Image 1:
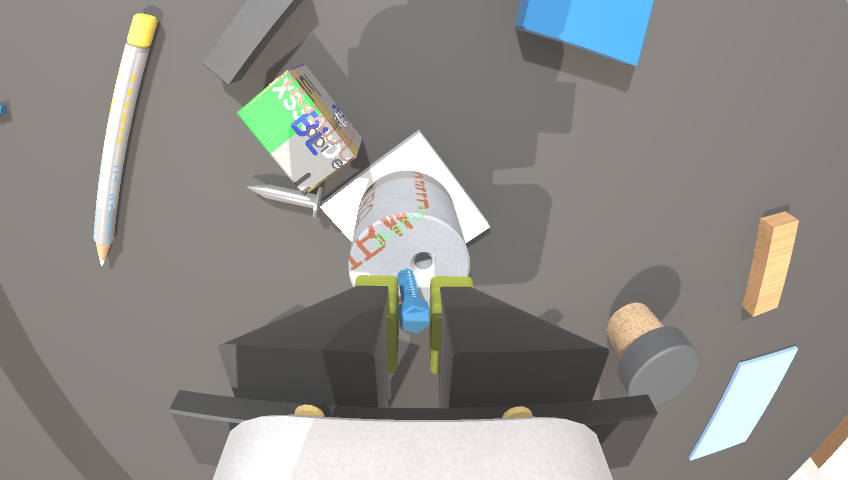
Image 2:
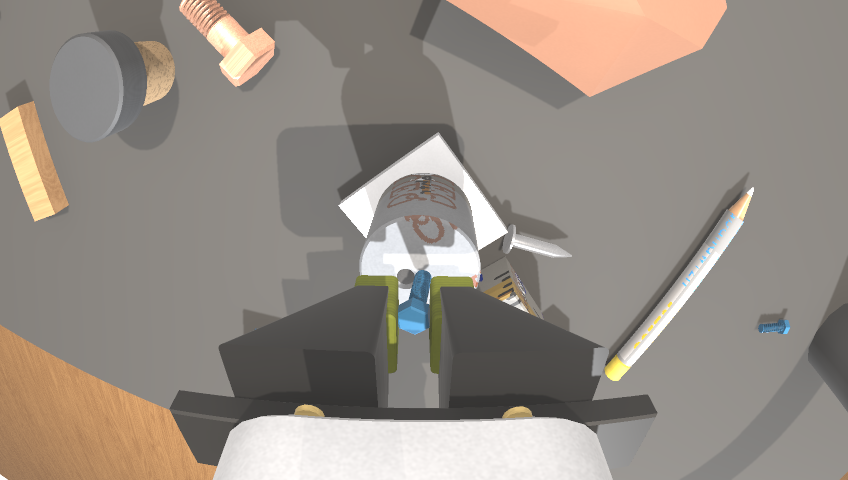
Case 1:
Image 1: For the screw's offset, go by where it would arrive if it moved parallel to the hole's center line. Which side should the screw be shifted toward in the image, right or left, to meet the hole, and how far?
Right, 5.5 mm

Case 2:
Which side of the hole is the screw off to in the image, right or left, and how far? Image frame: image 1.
Left, 5.5 mm

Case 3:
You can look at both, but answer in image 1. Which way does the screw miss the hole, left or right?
left

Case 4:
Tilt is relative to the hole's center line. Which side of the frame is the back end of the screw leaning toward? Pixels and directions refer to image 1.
Right

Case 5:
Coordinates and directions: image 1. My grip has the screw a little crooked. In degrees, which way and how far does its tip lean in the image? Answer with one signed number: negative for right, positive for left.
5°

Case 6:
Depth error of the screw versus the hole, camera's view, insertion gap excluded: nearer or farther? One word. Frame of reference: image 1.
farther

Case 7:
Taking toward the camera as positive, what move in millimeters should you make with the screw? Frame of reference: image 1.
2.0 mm
